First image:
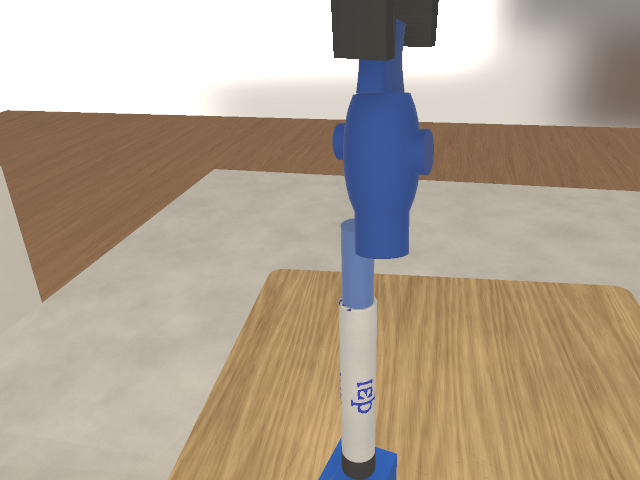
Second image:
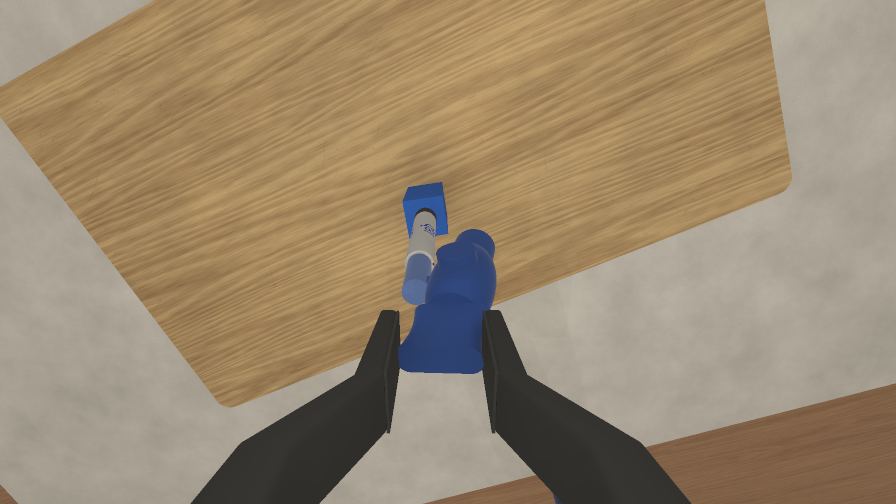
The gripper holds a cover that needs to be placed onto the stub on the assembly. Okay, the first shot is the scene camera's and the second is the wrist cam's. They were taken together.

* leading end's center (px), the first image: [381, 253]

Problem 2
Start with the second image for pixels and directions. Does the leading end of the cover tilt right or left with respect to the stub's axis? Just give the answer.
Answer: right

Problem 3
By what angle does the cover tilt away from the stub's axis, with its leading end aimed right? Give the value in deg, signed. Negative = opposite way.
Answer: 12.5
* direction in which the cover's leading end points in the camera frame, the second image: [0.21, -0.45, 0.87]
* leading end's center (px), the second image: [474, 247]
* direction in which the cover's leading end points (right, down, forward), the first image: [0.02, 0.98, 0.20]

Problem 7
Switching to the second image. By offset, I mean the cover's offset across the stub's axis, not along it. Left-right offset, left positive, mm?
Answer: -26.1 mm

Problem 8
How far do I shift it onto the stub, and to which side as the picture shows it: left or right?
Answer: 26.1 mm to the left
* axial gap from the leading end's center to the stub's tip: 0.55 cm

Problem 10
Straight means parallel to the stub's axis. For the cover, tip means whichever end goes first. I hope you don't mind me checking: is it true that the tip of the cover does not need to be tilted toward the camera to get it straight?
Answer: Yes

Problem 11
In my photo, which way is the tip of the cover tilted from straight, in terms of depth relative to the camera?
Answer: Toward the camera
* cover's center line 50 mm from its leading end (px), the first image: [381, 91]
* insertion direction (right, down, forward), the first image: [0.03, 0.90, 0.44]

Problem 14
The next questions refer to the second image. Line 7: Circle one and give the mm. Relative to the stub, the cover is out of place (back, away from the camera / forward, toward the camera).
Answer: Forward, toward the camera, 22.8 mm

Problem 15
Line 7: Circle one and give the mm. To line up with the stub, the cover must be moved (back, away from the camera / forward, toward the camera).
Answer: Back, away from the camera, 22.8 mm
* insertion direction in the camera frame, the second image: [0.00, -0.34, 0.94]
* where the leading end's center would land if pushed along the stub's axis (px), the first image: [381, 268]
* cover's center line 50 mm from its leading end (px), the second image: [452, 316]
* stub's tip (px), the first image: [357, 225]
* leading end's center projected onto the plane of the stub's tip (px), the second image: [473, 243]
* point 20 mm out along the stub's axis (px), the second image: [413, 313]
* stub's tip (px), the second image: [415, 292]
